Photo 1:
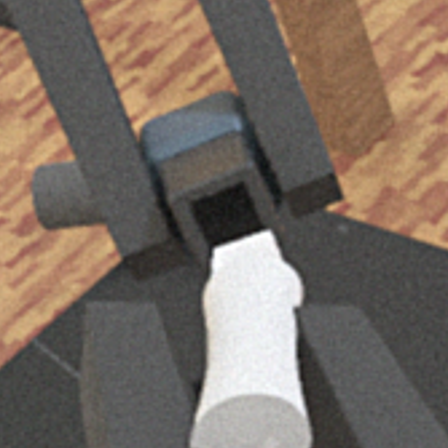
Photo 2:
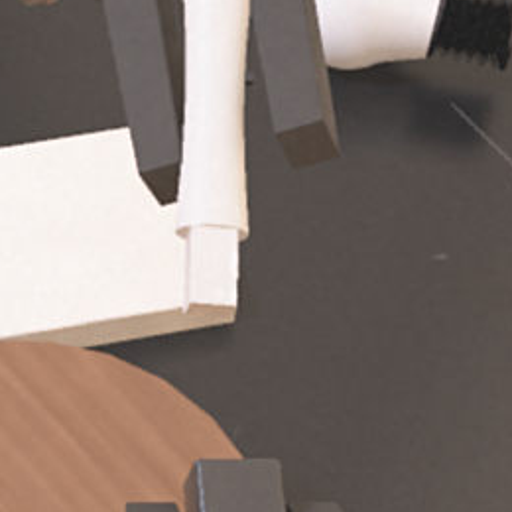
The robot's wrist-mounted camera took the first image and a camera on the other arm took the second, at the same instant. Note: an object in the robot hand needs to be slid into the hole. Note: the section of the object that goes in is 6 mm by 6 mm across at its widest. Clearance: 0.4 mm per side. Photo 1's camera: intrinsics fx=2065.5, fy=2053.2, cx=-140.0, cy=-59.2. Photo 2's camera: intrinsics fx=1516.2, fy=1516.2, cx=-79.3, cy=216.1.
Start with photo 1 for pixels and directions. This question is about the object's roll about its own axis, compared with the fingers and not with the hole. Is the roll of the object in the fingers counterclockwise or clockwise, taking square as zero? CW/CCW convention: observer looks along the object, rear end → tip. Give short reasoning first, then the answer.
Across its tip, its midline runs from [225, 275] to [280, 256]
Square in the fingers, that would run from [223, 263] to [282, 268]
So it's rolled about 24° counterclockwise
So: Counterclockwise
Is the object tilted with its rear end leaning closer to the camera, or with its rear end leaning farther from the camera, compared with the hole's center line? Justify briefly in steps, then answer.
If it were straight, the object would be seen about 23° from end-on
It's seen about 16° from end-on
Its rear end leans 23 - 16 = 7° closer to the camera, so its tip points farther from the camera
So: Closer
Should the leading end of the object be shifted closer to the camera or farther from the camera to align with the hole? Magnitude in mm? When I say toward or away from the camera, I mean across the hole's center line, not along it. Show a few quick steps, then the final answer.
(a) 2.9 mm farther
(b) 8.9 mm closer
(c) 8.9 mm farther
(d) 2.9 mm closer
Photo 1: tip at [253, 265], hole at [227, 219]
Photo 2: tip at [209, 309], hole at [230, 470]
Let g be the gap along the axis, d the offset away from photo 1's camera, and s the offset to the right in photo 1
s ≈ 1.0 mm
In photo 1 it looks 5.3 mm out along the axis: 0.38 g + 0.93 d - 0.01 s = 5.3
In photo 2 it looks 20.8 mm out along the axis: 0.95 g - 0.3 d + 0.04 s = 20.8
Solving: g = 21.0 mm, d = -2.9 mm
So: a
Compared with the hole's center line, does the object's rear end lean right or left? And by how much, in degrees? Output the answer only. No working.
Left, 6 deg
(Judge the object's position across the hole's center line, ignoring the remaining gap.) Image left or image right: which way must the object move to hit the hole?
Image left
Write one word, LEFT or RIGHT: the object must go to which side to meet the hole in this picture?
LEFT
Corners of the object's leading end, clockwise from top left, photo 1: [214, 249], [269, 229], [291, 282], [236, 301]
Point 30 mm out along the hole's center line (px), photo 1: [264, 329]
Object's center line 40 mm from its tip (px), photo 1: [250, 402]
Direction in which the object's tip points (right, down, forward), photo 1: [0.19, -0.13, 0.97]
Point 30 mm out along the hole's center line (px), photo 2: [209, 255]
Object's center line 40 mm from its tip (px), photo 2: [216, 32]
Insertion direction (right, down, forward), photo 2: [0.00, 0.89, -0.46]
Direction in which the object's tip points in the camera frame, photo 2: [-0.09, 0.94, -0.33]
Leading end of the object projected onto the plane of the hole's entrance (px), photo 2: [224, 463]
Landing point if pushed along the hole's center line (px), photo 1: [228, 194]
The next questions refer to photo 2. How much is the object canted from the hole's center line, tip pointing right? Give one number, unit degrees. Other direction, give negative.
-7
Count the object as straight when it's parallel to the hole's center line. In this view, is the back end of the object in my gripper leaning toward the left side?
No
